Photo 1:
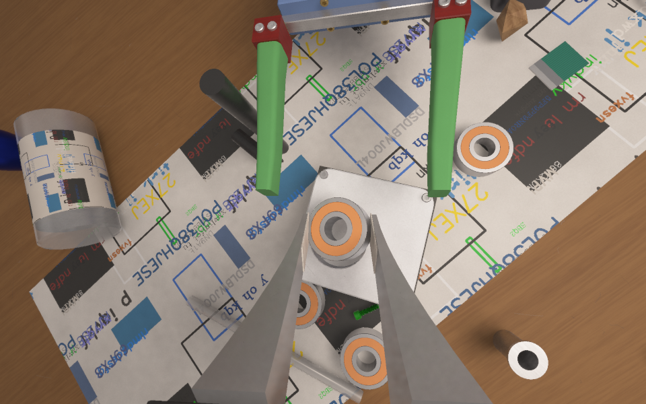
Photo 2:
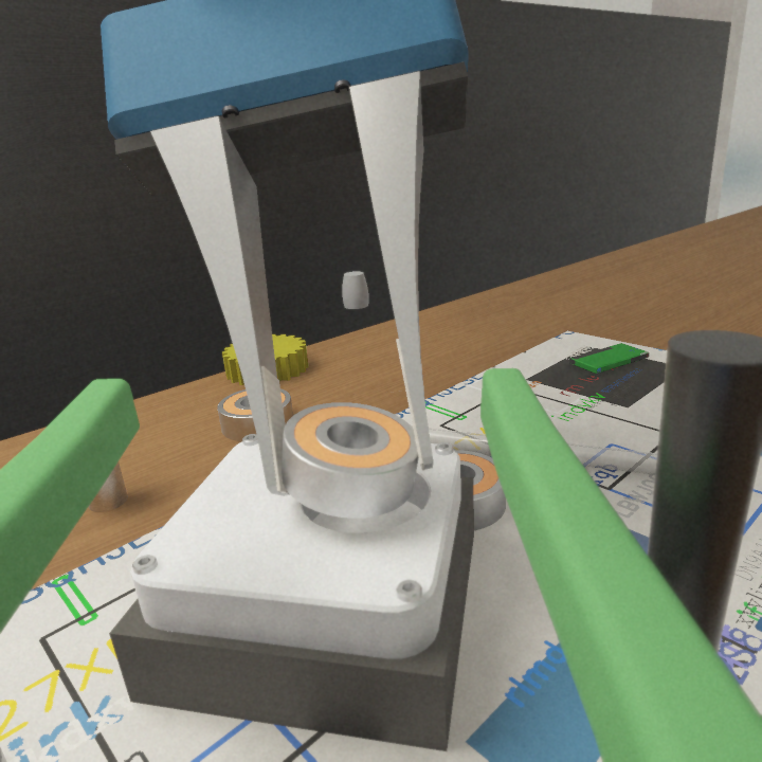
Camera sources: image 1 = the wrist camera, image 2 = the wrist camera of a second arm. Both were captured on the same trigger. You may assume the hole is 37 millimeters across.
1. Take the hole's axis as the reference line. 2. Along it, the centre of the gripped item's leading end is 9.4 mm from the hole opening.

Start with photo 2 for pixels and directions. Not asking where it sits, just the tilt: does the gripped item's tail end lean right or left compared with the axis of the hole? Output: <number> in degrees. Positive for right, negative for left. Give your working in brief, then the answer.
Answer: Leading end at (348,475)
10 mm back along its center line: (351,444)
If it were straight, that would be at (344,443)
The difference has a component of 6.9 px right
At about 3.74 px/mm, that's 6.9 / 3.74 = 1.8 mm
Its tail end leans asin(1.8 / 10) = 10° that way, so its leading end points left
Final answer: 10
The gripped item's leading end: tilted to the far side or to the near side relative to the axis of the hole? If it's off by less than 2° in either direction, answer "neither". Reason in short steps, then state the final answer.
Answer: If it were straight, the gripped item would be seen about 59° from end-on
It's seen about 55° from end-on
Its tail end leans 59 - 55 = 4° to the near side, so its leading end points to the far side
Final answer: Far side
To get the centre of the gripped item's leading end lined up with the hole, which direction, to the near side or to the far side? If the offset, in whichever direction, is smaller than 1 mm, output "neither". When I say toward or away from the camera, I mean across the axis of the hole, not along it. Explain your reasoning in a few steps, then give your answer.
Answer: Leading end at (348,475), hole at (365,492)
Gap along the axis ≈ 9.4 mm
Pushed straight in, it lands at (350,504)
Its miss has a component of 10.4 px to the near side
Scale that way ≈ 1.95 px/mm
Offset = 10.4 / 1.95 = 5.3 mm
Final answer: Far side
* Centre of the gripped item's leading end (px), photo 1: (342,230)
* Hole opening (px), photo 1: (338,239)
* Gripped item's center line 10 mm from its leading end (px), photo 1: (337,228)
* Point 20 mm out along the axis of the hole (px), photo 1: (333,239)
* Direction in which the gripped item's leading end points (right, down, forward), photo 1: [0.37, 0.17, 0.91]
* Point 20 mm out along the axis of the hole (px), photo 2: (359,430)
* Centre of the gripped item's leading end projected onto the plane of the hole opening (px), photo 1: (344,230)
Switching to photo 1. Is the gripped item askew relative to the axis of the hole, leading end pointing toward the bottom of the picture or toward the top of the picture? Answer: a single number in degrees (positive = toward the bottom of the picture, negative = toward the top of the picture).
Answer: 4
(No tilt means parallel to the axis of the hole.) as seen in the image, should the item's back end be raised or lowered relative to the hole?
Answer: it should be lowered.
